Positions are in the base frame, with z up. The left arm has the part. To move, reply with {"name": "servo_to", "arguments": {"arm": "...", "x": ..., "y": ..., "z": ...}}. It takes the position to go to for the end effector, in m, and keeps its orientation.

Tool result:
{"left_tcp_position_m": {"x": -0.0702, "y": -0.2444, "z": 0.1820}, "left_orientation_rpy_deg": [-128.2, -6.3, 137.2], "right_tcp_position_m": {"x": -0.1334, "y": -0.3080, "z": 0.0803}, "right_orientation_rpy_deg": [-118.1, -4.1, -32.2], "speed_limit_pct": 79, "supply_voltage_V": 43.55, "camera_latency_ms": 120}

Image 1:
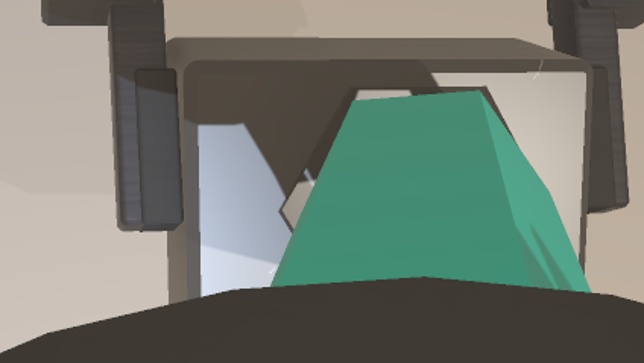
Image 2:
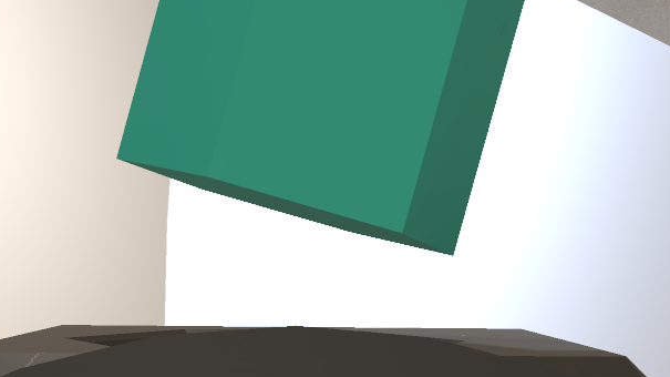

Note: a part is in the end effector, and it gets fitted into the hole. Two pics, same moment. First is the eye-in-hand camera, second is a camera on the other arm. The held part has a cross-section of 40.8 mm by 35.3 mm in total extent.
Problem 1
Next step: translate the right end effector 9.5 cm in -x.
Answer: {"name": "servo_to", "arguments": {"arm": "right", "x": -0.2284, "y": -0.3080, "z": 0.0803}}
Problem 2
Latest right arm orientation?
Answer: [-118.1, -4.1, -32.2]
